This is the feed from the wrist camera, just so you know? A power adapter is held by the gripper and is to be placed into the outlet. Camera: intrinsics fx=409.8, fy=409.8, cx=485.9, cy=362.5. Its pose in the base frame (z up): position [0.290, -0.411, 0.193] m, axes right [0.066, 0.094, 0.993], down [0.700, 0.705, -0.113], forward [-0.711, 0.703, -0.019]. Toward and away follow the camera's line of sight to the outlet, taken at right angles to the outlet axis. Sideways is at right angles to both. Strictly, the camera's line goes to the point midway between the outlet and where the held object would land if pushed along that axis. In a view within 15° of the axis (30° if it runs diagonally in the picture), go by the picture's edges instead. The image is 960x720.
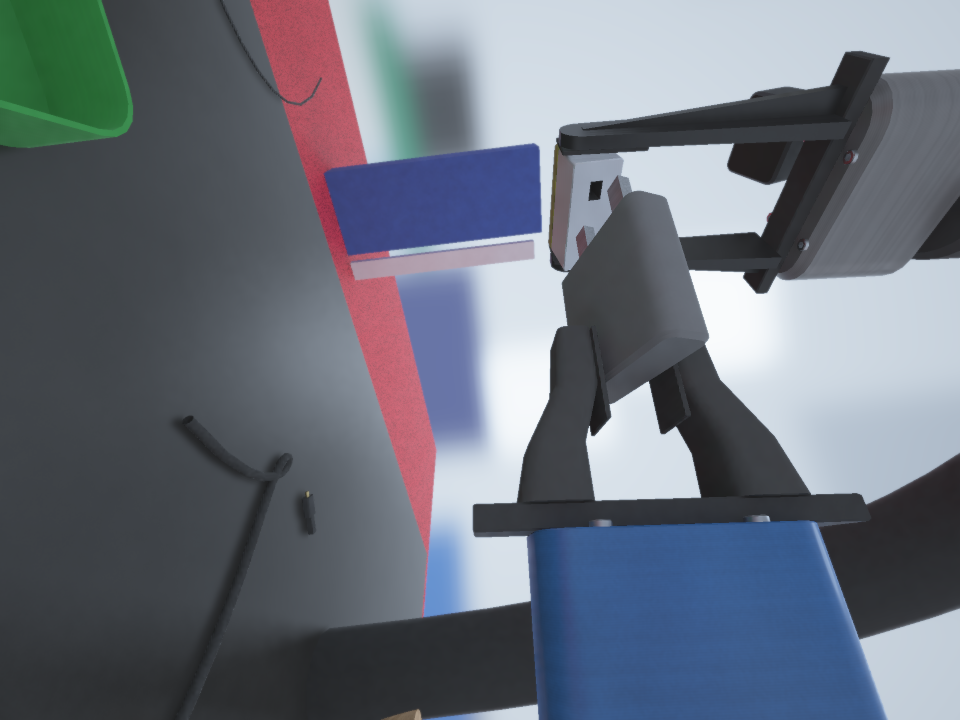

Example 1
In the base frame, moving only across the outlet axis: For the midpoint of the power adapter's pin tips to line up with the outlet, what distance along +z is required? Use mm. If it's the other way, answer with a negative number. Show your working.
Move right ≈ -4.4 mm, along [-0.09, -0.64, 0.77]
Move farther from the camera ≈ 9.0 mm, along [-0.07, 0.77, 0.63]
z: -4.4 × 0.77 + 9.0 × 0.63 = 2.3 mm
So: +2.3
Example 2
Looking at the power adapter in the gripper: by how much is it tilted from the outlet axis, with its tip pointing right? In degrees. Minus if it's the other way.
+20
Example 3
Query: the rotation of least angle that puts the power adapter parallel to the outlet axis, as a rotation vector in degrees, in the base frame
[2, -10, -19]
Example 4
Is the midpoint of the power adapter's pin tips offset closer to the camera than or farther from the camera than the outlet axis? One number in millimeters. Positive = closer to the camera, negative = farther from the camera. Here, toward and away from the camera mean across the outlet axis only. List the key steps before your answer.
Tip at (599, 208), outlet at (591, 219)
Gap along the axis ≈ 11.9 mm
Pushed straight in, it lands at (587, 195)
Its miss has a component of 20.3 px closer to the camera
Scale that way ≈ 2.25 px/mm
Offset = 20.3 / 2.25 = 9.0 mm
So: +9.0
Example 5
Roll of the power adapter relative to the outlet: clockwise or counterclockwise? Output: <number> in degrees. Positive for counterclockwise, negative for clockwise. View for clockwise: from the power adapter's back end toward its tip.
-17
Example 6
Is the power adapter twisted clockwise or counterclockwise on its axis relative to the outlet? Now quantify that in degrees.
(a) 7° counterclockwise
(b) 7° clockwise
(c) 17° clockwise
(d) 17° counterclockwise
c
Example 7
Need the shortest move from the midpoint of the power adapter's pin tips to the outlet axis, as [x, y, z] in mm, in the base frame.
[-0.3, 9.8, 2.3]
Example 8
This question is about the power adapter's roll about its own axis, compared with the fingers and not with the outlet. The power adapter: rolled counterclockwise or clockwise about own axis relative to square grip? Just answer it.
Clockwise
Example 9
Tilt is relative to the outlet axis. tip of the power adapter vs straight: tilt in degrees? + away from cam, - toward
-8°
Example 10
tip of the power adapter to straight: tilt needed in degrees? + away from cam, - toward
+8°
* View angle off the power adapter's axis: 45°
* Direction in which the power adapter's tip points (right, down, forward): [-0.03, -0.90, 0.45]
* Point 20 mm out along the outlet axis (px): (612, 244)
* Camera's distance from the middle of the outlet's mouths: 17.1 cm
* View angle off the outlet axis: 34°
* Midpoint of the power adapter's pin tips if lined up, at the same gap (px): (603, 233)
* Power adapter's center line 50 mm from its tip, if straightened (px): (671, 289)
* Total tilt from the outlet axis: 21°
